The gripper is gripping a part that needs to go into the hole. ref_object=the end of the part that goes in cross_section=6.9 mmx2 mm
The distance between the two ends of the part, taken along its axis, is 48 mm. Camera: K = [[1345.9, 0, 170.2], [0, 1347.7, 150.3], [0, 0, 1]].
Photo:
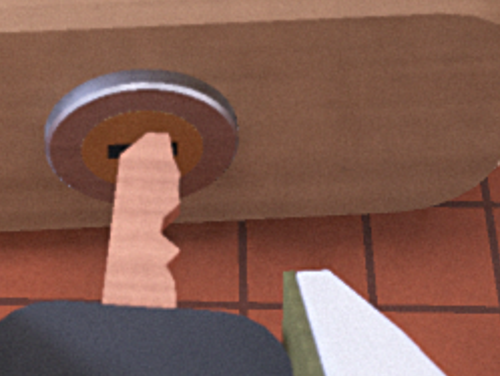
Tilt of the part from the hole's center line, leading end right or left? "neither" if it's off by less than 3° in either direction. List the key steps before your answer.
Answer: Leading end at (158, 139)
20 mm back along its center line: (140, 313)
If it were straight, that would be at (170, 313)
The difference has a component of 29.9 px left
At about 11.16 px/mm, that's 29.9 / 11.16 = 2.7 mm
Its rear end leans asin(2.7 / 20) = 8° that way, so its leading end points right
Answer: Right

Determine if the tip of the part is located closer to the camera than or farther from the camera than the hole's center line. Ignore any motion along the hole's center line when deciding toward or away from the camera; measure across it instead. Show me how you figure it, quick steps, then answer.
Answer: Leading end at (158, 139), hole at (142, 149)
Gap along the axis ≈ 5.0 mm
Pushed straight in, it lands at (155, 101)
Its miss has a component of 47.9 px closer to the camera
Scale that way ≈ 6.16 px/mm
Offset = 47.9 / 6.16 = 7.8 mm
Answer: Closer

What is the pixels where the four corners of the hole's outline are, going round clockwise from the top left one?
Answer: (106, 144), (177, 140), (177, 155), (107, 158)

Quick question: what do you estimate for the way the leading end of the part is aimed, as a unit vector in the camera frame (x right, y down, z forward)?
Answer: [0.07, -0.78, 0.62]
